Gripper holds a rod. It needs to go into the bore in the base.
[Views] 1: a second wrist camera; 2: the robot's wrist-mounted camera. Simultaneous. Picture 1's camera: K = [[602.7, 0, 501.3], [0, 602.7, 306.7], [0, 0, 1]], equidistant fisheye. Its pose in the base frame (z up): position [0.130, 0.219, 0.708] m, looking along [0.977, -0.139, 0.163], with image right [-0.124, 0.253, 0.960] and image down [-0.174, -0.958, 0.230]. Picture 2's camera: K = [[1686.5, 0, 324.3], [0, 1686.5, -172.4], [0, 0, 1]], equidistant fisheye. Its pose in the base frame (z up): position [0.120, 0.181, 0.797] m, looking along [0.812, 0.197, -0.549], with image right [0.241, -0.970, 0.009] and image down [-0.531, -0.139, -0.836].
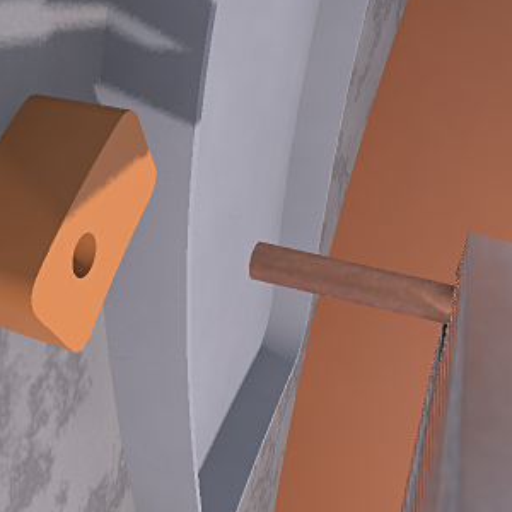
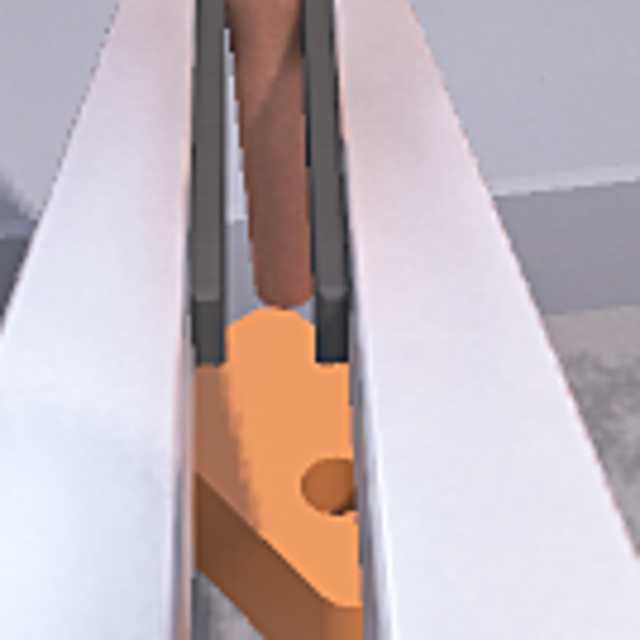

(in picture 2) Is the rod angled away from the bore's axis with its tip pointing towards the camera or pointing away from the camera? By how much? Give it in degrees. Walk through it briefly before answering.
If it were straight, the rod would be seen about 41° from end-on
It's seen about 37° from end-on
Its rear end leans 41 - 37 = 4° towards the camera, so its tip points away from the camera
So: away, 4°
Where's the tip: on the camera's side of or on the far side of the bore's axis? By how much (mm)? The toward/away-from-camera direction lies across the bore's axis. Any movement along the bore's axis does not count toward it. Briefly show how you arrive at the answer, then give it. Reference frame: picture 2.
Picture 2: tip at (285, 284), bore at (336, 485)
Picture 1: tip at (256, 260), bore at (84, 255)
Let g be the gap along the axis, d the offset away from picture 2's camera, and s the offset to the right in picture 2
s ≈ -4.7 mm
In picture 2 it looks 17.2 mm out along the axis: 0.56 g + 0.83 d + 0.02 s = 17.2
In picture 1 it looks 23.4 mm out along the axis: 0.86 g + 0.45 d + 0.23 s = 23.4
Solving: g = 27.1 mm, d = 2.5 mm
So: far side, 2.5 mm
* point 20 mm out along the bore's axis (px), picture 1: (200, 285)
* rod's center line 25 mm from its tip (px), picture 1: (431, 300)
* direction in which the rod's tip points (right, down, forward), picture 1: [-0.97, -0.22, -0.08]
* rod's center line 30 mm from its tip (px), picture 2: (265, 35)
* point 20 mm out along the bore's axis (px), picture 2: (339, 358)
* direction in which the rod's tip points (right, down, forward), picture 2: [0.03, 0.79, 0.61]
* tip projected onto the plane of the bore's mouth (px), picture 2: (287, 465)
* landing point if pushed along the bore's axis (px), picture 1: (93, 220)
